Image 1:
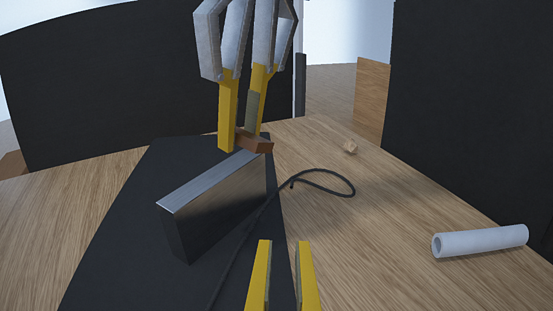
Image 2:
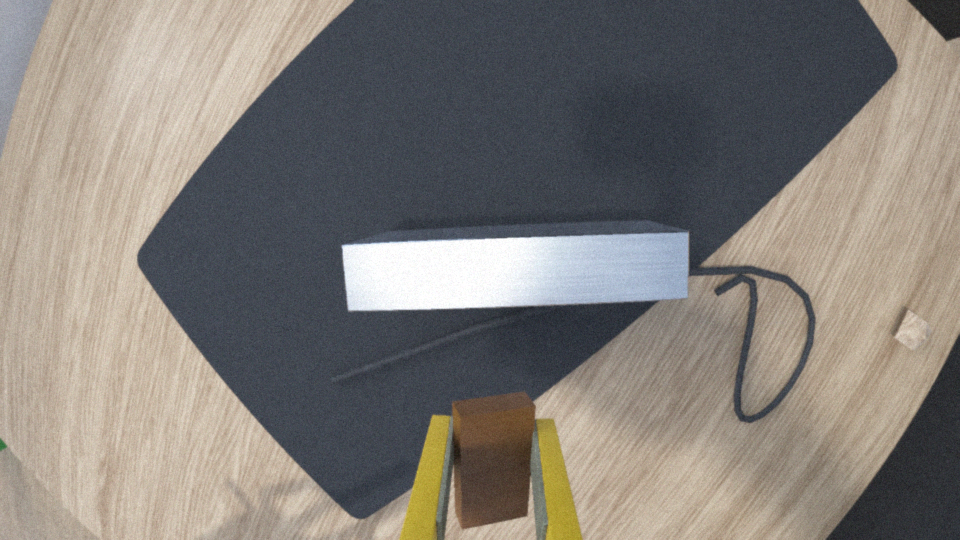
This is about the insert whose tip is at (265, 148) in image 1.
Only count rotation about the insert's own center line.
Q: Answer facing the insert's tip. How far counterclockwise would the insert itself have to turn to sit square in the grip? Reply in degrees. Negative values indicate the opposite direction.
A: 18
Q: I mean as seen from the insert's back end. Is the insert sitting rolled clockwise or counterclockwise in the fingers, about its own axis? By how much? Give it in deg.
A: counterclockwise, 18°
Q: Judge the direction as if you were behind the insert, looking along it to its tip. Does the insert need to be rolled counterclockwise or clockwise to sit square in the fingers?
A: clockwise
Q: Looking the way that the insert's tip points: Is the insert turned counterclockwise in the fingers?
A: yes
